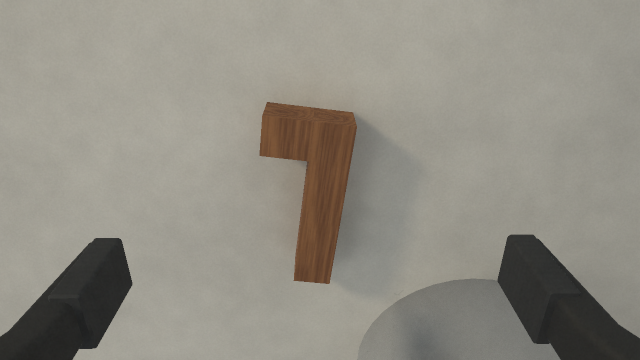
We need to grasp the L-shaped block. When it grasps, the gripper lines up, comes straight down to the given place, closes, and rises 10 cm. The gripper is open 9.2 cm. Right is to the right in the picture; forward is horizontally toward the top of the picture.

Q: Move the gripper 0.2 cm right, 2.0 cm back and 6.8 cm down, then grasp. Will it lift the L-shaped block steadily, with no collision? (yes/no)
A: yes
